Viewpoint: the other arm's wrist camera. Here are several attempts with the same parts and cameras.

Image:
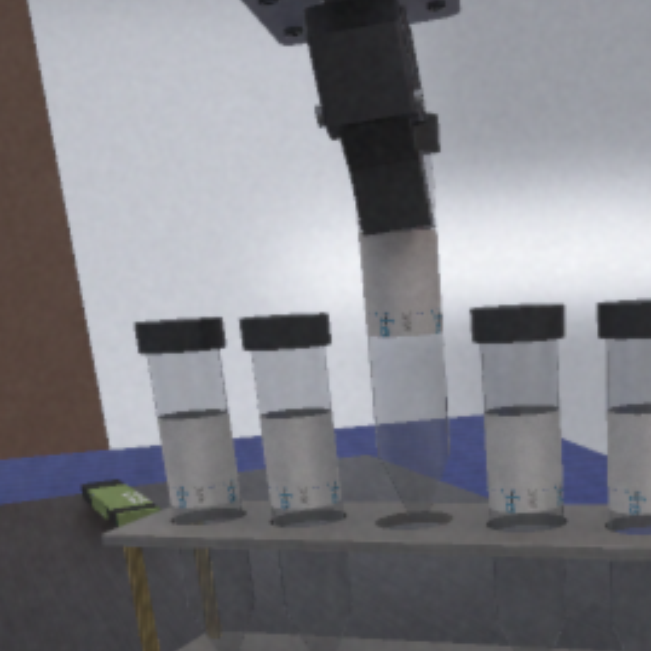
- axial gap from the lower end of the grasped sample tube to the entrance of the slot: 0.5 mm

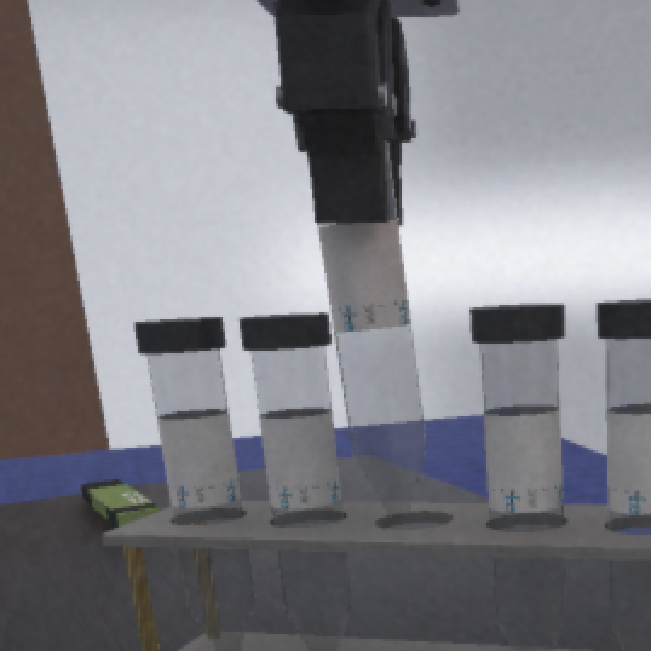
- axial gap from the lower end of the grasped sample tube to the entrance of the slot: 2.5 mm

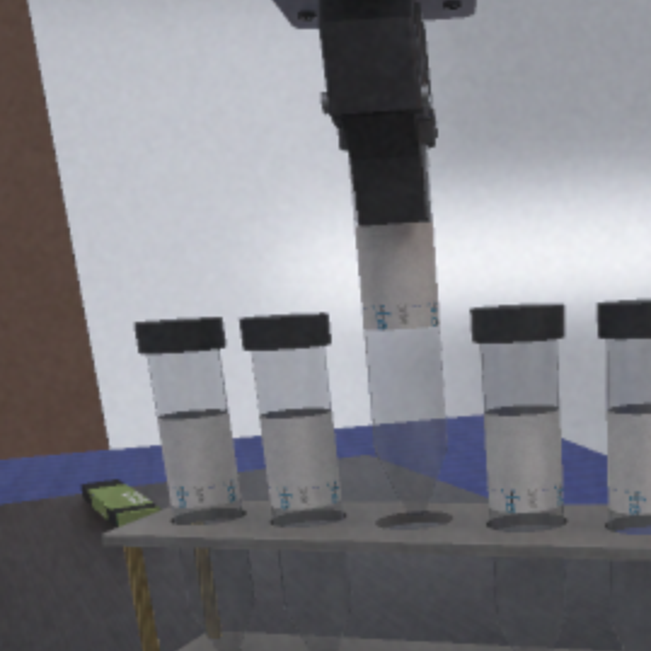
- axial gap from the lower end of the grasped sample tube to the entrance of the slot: 2.0 mm

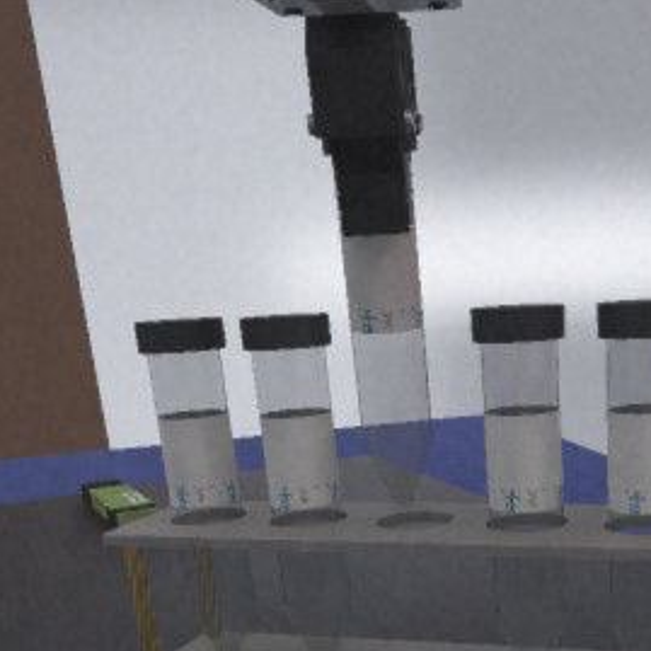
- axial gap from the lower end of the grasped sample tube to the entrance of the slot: 1.9 mm

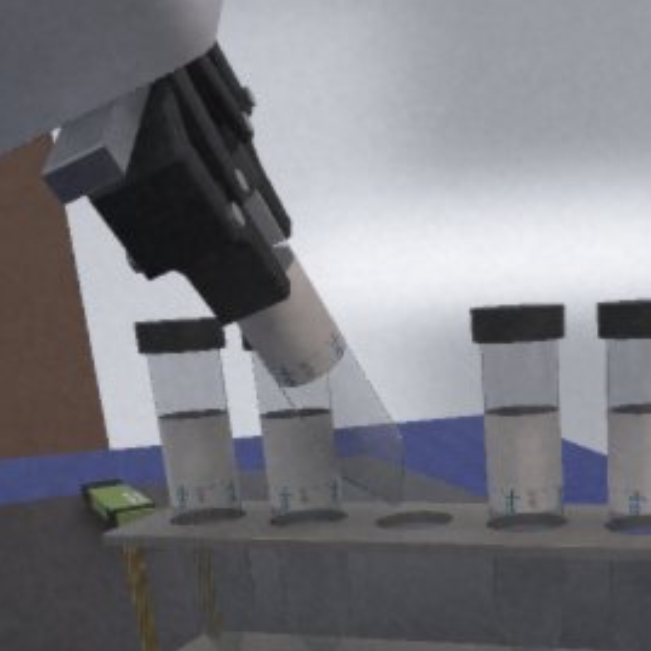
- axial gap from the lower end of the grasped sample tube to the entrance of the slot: 5.5 mm
